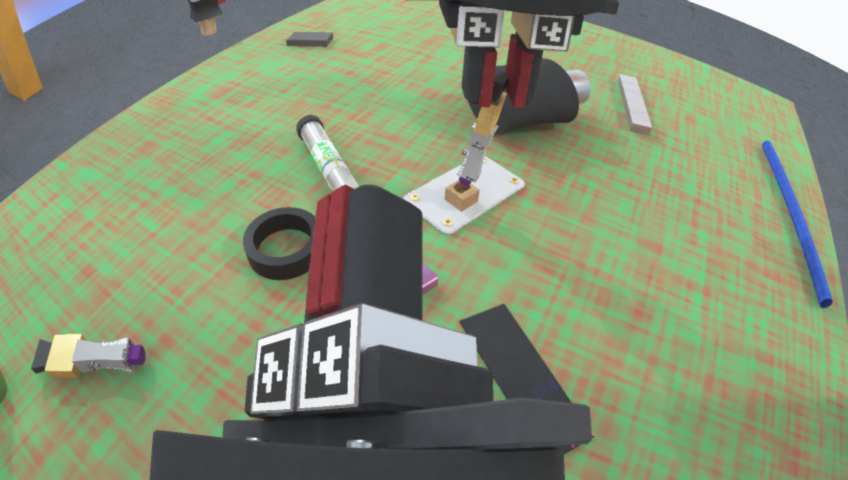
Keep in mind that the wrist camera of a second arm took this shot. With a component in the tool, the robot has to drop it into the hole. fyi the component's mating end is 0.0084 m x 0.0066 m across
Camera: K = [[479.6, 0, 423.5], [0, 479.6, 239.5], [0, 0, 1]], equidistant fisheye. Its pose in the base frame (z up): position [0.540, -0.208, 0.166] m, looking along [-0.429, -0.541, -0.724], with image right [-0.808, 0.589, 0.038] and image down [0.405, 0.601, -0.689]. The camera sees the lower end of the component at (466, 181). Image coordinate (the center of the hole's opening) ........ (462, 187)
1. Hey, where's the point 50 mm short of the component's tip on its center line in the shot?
(496, 93)
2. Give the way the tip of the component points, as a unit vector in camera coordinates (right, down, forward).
[-0.22, 0.72, 0.66]
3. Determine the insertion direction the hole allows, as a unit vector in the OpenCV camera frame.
[-0.04, 0.69, 0.72]
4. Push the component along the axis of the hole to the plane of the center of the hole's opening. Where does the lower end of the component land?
(465, 188)
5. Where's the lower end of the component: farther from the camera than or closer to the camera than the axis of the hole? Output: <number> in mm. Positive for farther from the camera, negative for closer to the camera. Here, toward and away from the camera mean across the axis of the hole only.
-0.5
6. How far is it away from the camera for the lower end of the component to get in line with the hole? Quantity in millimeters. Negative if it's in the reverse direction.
0.5
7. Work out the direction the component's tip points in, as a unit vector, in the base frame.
[0.19, -0.06, -0.98]
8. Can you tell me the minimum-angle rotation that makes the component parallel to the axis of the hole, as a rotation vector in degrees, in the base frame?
[3, 11, 0]
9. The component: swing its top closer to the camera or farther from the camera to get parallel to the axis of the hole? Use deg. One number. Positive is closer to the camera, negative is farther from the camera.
5
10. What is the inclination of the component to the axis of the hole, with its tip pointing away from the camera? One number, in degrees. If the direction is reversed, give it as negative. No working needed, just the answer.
-5
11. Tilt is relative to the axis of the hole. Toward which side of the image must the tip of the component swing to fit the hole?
Right
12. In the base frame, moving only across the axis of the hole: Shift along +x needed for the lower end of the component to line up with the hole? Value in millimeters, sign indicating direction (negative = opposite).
0.7
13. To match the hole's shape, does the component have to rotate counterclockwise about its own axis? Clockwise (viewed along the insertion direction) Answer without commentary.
no
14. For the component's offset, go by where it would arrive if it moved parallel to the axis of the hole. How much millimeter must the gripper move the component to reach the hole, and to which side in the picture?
1.5 mm to the left
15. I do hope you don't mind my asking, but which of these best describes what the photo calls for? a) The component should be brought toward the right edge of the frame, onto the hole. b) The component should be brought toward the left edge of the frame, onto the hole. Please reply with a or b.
b
